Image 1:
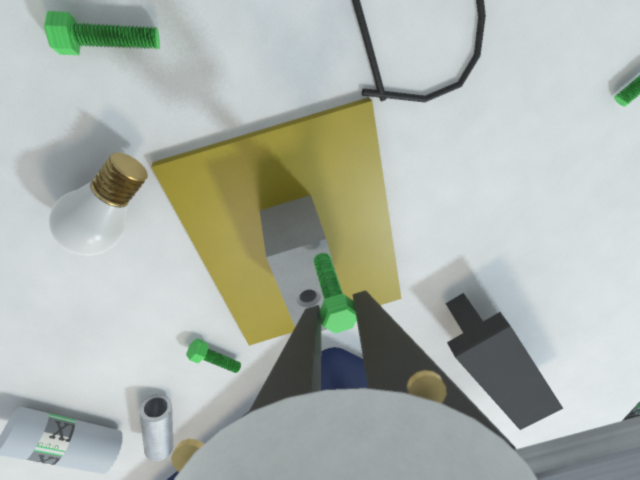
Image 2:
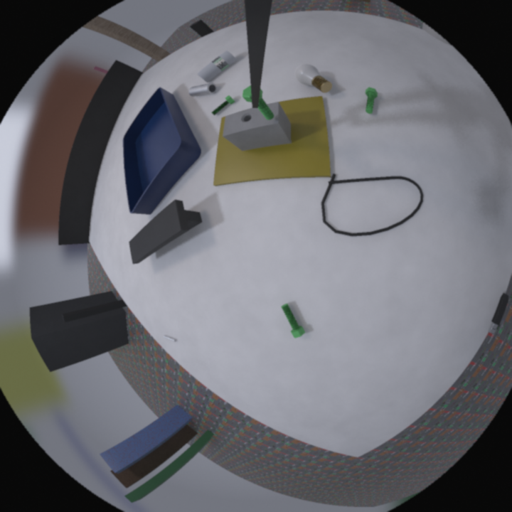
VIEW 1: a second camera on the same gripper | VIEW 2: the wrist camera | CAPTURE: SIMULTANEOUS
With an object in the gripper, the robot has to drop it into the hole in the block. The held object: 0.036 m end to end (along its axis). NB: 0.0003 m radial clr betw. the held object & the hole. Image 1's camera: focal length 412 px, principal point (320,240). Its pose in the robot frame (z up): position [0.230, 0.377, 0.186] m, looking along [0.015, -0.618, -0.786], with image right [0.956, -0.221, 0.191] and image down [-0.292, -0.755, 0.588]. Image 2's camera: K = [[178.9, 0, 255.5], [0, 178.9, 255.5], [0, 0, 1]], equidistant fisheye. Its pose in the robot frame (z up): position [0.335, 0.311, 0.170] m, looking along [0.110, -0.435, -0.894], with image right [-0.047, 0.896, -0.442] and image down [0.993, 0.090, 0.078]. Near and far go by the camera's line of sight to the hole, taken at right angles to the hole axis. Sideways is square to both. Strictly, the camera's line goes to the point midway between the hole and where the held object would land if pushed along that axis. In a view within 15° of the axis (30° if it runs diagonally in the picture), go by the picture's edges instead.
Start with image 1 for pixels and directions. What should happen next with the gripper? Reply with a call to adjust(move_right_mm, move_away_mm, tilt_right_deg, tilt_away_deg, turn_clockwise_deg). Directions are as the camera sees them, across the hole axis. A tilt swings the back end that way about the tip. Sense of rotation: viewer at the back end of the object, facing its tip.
adjust(-10.6, 27.1, 0, 0, 0)
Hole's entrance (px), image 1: (308,298)
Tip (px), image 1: (322,259)
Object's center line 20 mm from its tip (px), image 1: (331,290)
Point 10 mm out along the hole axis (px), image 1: (312,313)
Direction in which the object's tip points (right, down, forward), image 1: [-0.19, -0.59, 0.79]
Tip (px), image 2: (270,116)
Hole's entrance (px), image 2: (246,117)
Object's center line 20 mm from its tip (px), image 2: (259,103)
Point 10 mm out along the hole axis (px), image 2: (241,111)
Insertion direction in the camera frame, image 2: [0.44, -0.08, 0.89]
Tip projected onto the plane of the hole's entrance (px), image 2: (272,120)
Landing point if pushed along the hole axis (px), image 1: (319,250)
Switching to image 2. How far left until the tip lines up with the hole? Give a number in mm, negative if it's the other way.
17.1
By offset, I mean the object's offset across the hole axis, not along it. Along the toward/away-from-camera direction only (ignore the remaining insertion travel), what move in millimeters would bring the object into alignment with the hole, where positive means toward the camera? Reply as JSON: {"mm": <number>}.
{"mm": -23.6}
